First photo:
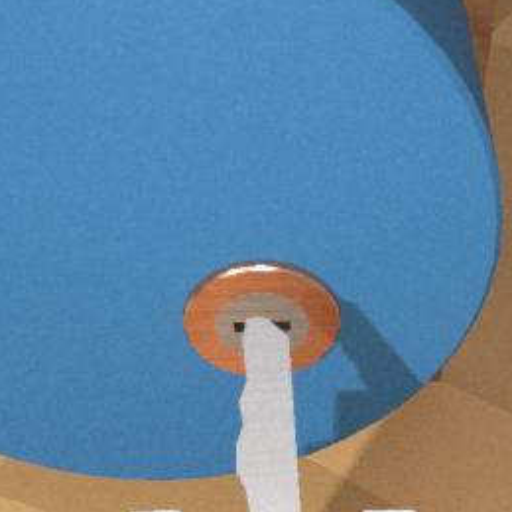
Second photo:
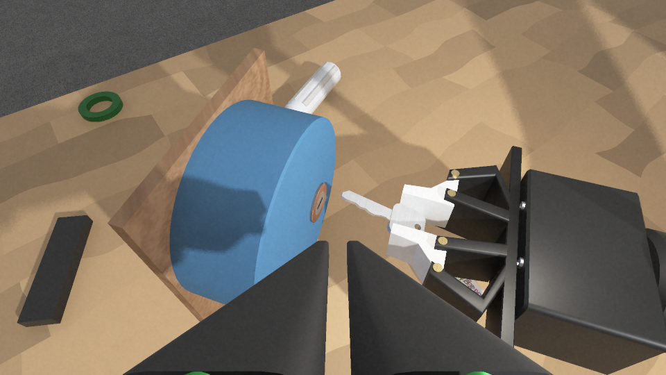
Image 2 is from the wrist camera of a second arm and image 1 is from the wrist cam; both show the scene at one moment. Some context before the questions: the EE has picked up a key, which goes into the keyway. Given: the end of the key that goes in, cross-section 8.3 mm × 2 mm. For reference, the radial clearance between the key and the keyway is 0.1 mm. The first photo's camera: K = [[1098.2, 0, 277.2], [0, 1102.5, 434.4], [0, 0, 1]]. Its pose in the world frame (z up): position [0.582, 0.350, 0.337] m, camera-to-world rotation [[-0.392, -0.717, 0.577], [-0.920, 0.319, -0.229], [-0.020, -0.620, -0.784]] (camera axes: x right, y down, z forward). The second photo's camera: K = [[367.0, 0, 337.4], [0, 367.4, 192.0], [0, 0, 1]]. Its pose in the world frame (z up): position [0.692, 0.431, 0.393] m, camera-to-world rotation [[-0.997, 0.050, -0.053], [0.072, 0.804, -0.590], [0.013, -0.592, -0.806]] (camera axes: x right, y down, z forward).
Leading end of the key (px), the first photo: [256, 320]
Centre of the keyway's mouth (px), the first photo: [262, 326]
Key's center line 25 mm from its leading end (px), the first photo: [266, 500]
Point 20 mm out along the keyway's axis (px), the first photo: [261, 429]
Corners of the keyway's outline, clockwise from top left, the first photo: [233, 321], [290, 320], [290, 331], [234, 332]
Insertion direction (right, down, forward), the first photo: [-0.01, -0.78, 0.62]
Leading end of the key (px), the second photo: [341, 194]
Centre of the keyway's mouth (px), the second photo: [319, 203]
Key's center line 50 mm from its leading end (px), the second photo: [422, 230]
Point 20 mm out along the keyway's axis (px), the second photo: [352, 212]
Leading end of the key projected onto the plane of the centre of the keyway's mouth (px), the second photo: [319, 188]
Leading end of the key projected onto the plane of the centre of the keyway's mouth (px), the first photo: [256, 253]
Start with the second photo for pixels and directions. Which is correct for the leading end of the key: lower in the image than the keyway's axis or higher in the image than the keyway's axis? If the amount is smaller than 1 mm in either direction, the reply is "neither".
Higher
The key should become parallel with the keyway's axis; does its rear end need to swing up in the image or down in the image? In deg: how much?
Up, 8°
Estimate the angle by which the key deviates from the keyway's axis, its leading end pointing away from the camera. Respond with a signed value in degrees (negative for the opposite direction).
-17
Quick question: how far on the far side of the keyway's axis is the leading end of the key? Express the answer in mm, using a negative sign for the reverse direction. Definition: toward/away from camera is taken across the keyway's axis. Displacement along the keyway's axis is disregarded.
-12.5
